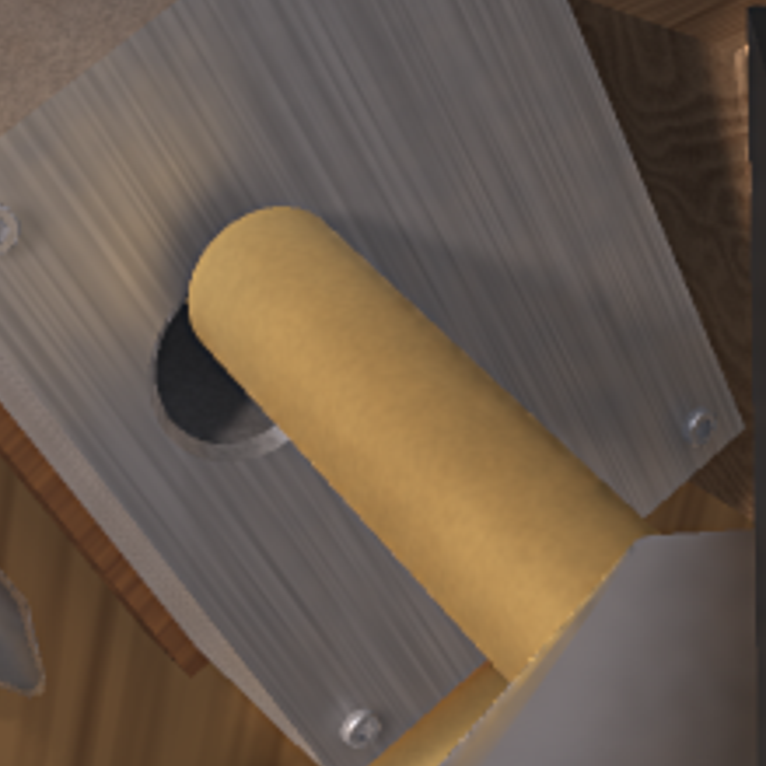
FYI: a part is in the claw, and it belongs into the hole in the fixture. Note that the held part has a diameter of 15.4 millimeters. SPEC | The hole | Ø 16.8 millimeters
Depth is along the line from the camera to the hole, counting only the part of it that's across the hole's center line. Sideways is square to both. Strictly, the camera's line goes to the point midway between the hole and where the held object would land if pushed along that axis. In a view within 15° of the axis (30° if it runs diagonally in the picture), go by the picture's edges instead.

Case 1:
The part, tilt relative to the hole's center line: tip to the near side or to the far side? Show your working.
If it were straight, the part would be seen about 34° from end-on
It's seen about 39° from end-on
Its back end leans 39 - 34 = 5° to the far side, so its tip points to the near side
Answer: near side
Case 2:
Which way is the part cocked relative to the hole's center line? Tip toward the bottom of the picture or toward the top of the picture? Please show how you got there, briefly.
Tip at (267, 286)
50 mm back along its center line: (575, 599)
If it were straight, that would be at (605, 507)
The difference has a component of 92.2 px toward the bottom of the picture
At about 13.84 px/mm, that's 92.2 / 13.84 = 6.7 mm
Its back end leans asin(6.7 / 50) = 8° that way, so its tip points toward the top of the picture
Answer: up
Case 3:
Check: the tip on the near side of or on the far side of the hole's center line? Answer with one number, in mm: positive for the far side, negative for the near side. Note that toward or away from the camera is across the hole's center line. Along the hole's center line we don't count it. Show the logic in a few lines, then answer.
Tip at (267, 286), hole at (244, 365)
Gap along the axis ≈ 3.1 mm
Pushed straight in, it lands at (250, 275)
Its miss has a component of 45.6 px to the near side
Scale that way ≈ 9.19 px/mm
Offset = 45.6 / 9.19 = 5.0 mm
Answer: -5.0
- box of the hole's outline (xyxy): [162, 277, 323, 448]
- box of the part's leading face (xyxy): [188, 206, 343, 362]
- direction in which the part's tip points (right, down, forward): [-0.54, -0.57, 0.62]
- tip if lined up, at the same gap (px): (261, 376)
